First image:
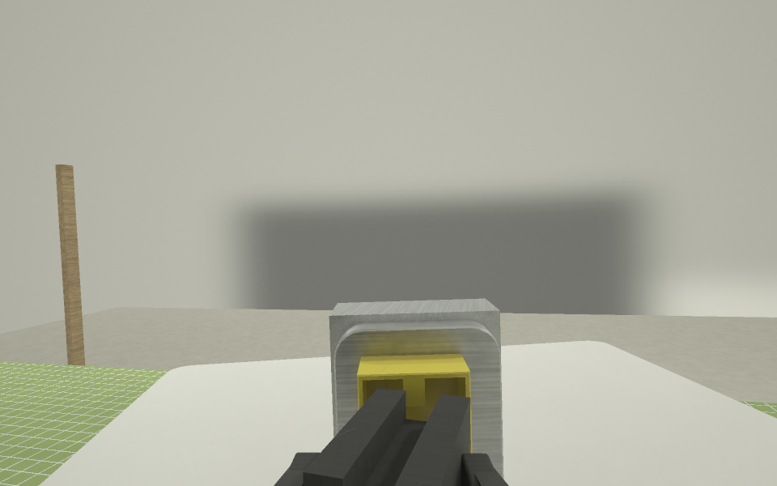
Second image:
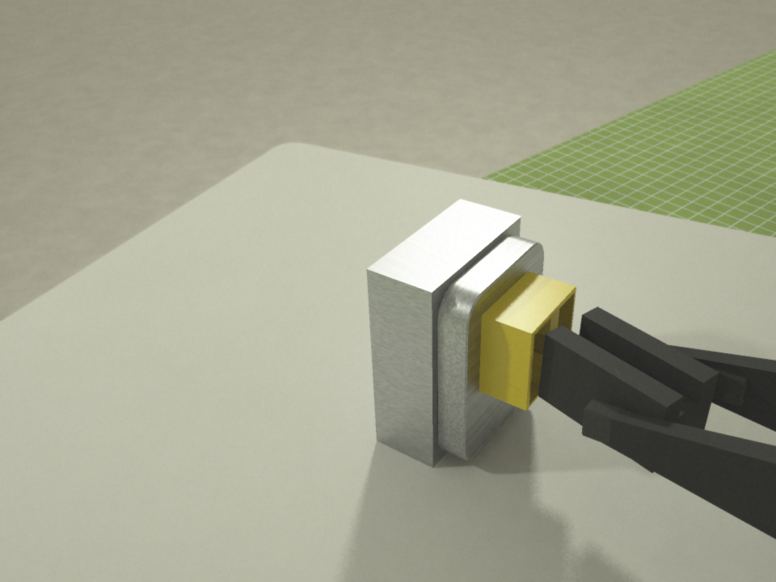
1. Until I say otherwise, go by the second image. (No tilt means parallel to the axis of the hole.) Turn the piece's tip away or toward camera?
toward

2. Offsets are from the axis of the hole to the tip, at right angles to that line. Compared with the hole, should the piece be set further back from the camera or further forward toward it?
Further forward

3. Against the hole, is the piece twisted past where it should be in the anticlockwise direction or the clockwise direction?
clockwise

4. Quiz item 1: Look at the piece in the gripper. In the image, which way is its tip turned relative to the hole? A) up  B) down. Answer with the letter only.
A

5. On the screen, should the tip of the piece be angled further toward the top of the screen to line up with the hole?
No

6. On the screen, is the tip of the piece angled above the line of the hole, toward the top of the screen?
Yes

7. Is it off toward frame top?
Yes

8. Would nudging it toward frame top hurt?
Yes

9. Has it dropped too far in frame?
No
